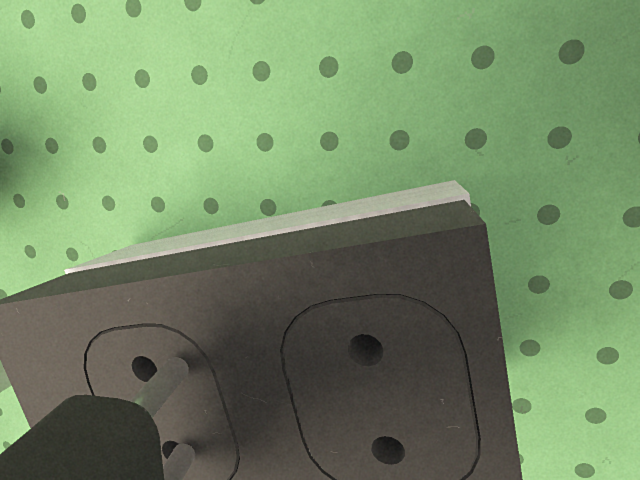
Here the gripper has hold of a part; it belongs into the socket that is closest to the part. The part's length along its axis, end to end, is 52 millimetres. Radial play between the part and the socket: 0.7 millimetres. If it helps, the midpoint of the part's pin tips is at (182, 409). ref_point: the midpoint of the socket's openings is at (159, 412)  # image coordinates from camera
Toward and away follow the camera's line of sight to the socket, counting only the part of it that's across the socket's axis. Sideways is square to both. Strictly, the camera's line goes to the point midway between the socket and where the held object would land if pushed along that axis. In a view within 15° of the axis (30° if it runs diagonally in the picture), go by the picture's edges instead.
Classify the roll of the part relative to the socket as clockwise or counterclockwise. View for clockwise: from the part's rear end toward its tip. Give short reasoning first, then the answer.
Across its tip, its midline runs from (172, 408) to (192, 411)
Matched to the socket, that would run from (172, 411) to (192, 408)
So it's rolled about 14° clockwise
=> clockwise
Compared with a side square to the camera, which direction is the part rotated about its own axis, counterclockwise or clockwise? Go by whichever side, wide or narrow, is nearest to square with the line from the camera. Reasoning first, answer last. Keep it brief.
Across its tip, its midline runs from (172, 408) to (192, 411)
Square to the camera, that would run from (173, 403) to (191, 416)
So it's rolled about 34° counterclockwise
=> counterclockwise
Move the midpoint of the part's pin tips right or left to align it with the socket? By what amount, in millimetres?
left, 3.0 mm
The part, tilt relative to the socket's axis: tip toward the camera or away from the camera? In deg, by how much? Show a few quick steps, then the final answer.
If it were straight, the part would be seen about 50° from end-on
It's seen about 46° from end-on
Its rear end leans 50 - 46 = 4° toward the camera, so its tip points away from the camera
=> away, 4 degrees
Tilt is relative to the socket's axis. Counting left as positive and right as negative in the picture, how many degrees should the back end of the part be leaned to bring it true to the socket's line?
4°
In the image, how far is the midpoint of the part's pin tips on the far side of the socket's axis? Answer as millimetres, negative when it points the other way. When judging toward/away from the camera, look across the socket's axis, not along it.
-4.9
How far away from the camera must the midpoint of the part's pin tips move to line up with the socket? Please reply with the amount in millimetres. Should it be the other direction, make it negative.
4.9
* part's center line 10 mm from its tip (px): (153, 451)
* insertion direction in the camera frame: [0.23, -0.25, 0.94]
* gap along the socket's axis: 0.4 mm
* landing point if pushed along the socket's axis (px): (183, 408)
